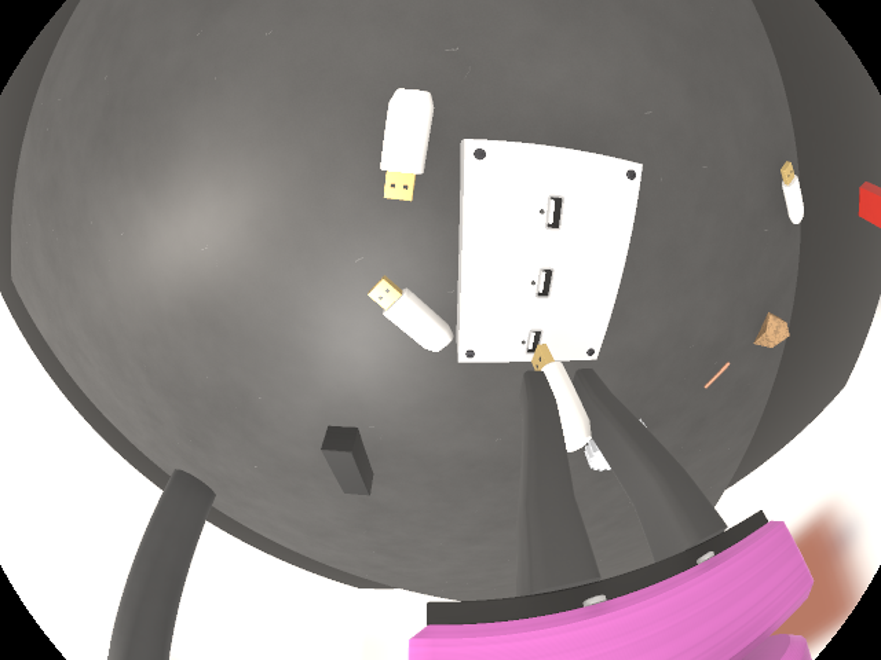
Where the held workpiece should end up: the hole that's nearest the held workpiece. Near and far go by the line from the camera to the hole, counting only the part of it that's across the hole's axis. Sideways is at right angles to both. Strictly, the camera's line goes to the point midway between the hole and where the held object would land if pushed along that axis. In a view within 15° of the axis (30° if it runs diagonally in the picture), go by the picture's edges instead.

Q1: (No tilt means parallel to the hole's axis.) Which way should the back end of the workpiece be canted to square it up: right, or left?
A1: It should be canted left.

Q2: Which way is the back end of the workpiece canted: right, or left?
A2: It's canted right.

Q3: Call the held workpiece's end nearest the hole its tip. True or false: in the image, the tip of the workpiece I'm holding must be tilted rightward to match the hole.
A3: True

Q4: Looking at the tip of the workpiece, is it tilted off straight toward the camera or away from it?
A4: Toward

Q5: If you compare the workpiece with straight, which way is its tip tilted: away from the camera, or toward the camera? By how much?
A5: Toward the camera, 17 degrees

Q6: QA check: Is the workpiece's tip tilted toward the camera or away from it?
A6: The tip is tilted 17° toward the camera.
